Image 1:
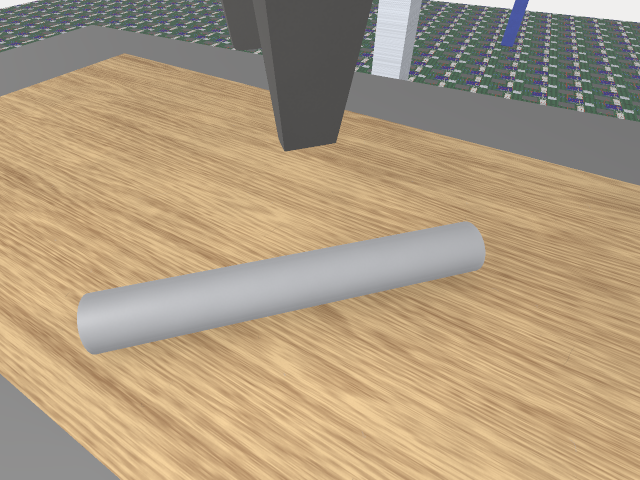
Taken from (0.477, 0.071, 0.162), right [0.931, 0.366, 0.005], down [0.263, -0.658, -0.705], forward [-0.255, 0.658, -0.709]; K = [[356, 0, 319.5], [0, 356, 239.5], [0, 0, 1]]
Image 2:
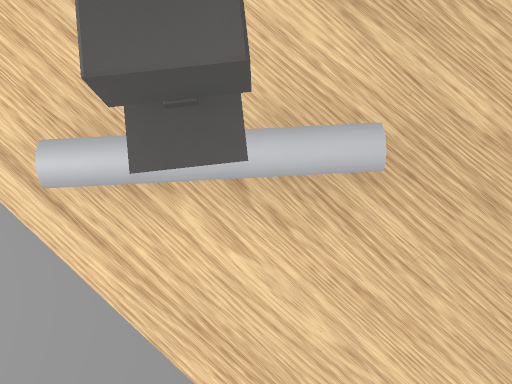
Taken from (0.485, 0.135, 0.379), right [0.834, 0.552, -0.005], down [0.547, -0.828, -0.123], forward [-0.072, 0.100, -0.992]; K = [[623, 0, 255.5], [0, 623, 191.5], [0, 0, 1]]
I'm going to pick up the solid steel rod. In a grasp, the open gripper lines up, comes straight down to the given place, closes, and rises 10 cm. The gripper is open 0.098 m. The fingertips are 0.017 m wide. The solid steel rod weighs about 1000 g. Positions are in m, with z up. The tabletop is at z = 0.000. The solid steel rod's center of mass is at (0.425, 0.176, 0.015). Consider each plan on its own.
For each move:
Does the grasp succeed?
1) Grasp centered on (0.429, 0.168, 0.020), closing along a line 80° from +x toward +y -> No
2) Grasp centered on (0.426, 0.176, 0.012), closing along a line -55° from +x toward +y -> Yes
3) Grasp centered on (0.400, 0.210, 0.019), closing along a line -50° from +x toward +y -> No
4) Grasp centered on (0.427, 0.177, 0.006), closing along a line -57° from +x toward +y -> Yes
